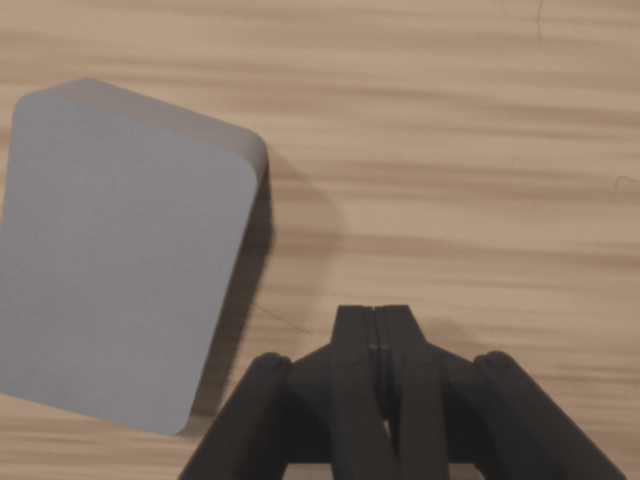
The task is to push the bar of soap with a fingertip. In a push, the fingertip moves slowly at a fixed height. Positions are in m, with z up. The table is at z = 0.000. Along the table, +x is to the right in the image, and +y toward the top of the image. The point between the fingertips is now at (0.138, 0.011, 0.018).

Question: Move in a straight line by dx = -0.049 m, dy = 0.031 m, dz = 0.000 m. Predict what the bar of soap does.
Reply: It slides, and turns counterclockwise by about 30° (seen from above).

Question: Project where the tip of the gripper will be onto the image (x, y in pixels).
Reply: (163, 222)

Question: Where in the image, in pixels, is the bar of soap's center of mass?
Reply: (127, 264)
